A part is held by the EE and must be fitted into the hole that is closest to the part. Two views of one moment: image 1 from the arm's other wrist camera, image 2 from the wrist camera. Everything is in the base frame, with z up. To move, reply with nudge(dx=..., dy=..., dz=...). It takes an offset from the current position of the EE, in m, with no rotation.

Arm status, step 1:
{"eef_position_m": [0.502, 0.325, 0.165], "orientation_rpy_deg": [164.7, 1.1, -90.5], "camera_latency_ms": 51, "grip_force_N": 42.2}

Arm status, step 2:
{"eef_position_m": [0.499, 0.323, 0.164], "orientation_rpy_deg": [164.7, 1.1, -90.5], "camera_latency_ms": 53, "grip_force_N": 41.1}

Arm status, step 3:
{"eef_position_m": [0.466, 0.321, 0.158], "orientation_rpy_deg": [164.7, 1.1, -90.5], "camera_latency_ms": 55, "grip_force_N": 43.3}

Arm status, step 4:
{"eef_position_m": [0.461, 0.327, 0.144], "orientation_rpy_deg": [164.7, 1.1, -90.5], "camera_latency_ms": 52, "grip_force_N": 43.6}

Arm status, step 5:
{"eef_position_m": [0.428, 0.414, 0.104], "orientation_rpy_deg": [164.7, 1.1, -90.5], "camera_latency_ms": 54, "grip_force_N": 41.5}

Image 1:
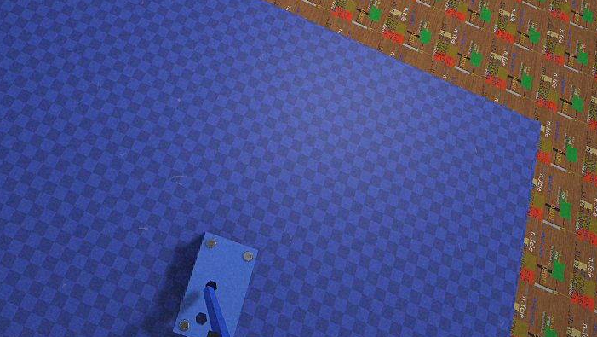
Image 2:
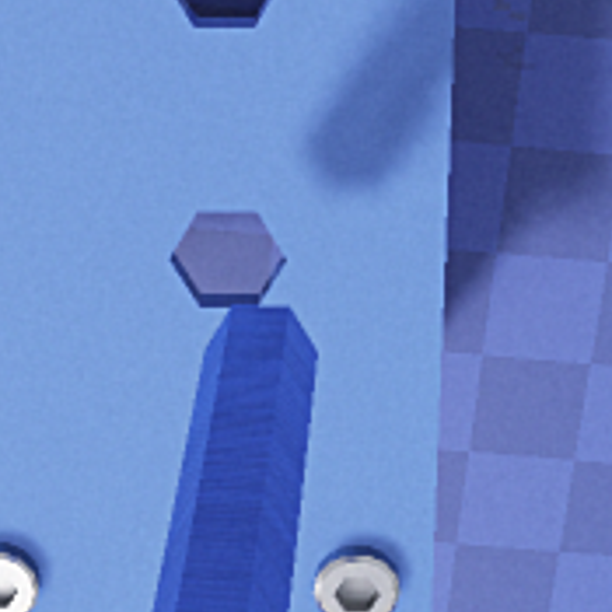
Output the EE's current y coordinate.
0.414
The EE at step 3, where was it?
[0.466, 0.321, 0.158]
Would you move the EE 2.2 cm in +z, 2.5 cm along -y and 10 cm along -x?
nudge(dx=-0.100, dy=-0.025, dz=0.022)
